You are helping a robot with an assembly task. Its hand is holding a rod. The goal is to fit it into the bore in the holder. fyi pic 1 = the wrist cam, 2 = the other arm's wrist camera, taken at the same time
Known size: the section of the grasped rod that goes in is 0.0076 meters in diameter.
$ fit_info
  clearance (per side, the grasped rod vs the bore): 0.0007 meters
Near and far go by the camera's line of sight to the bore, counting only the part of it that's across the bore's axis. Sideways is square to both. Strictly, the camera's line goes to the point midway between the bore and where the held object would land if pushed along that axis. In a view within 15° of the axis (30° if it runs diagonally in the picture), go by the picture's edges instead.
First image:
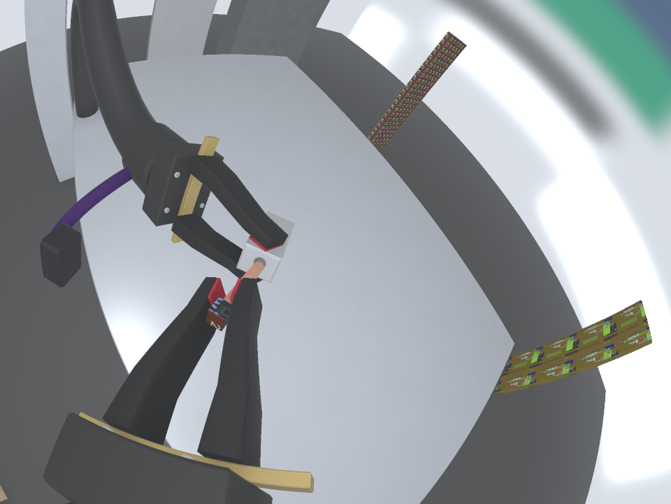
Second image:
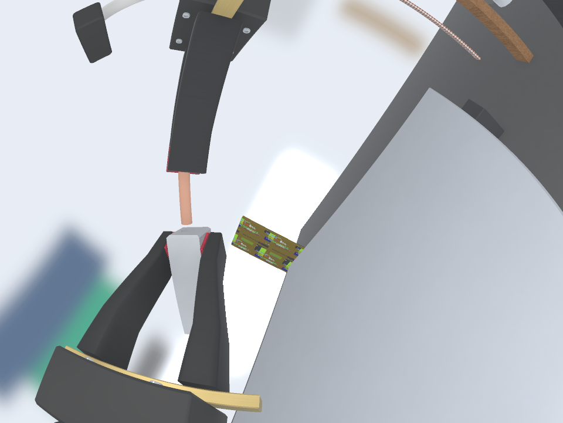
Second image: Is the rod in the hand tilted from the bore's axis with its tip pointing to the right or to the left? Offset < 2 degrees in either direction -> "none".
none
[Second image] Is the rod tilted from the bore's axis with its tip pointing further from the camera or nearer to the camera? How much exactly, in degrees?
further, 9 degrees
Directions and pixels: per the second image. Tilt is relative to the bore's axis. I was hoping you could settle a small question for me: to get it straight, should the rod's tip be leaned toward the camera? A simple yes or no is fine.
Yes
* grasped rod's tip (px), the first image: (258,266)
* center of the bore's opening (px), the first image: (259,263)
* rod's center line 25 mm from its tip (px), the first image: (243,285)
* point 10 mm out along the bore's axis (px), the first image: (256,270)
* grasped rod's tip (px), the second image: (186,223)
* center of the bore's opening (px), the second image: (187,230)
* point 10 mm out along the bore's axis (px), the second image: (186,215)
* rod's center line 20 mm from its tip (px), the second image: (184,193)
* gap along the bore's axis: 4.9 mm
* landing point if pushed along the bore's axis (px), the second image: (187,230)
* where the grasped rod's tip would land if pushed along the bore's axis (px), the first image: (260,263)
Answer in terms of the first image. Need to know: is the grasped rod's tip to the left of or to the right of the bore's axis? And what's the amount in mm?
right, 0.4 mm
